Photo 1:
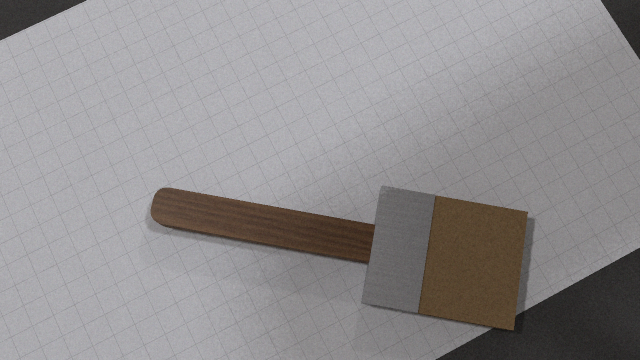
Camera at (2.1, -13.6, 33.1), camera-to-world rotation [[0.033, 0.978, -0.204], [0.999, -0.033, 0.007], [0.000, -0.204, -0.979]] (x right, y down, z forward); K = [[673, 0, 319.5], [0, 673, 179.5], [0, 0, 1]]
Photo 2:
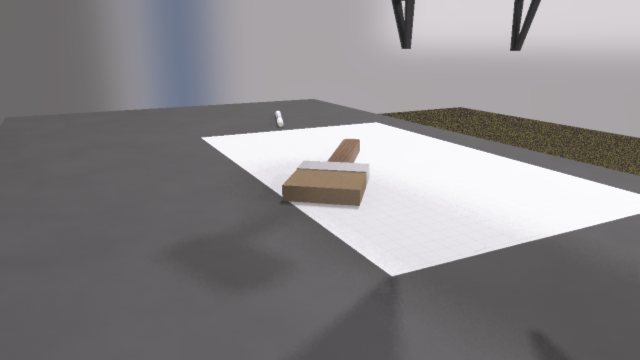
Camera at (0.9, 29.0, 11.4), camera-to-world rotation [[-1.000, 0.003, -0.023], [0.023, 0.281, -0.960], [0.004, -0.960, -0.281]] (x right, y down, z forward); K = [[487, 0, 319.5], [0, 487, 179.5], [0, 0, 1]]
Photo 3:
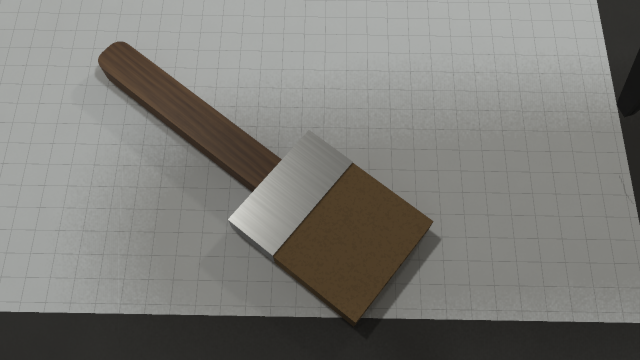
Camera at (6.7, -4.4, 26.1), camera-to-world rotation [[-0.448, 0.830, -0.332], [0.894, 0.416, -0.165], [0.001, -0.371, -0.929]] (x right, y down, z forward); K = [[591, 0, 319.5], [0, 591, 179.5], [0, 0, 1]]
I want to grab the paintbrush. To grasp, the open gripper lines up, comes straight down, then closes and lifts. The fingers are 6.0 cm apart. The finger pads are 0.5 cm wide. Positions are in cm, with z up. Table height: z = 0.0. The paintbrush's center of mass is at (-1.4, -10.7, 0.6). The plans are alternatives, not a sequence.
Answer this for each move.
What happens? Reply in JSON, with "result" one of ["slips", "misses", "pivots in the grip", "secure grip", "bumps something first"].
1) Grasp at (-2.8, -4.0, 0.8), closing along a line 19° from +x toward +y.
{"result": "slips"}
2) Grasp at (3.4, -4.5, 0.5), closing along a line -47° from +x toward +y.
{"result": "misses"}
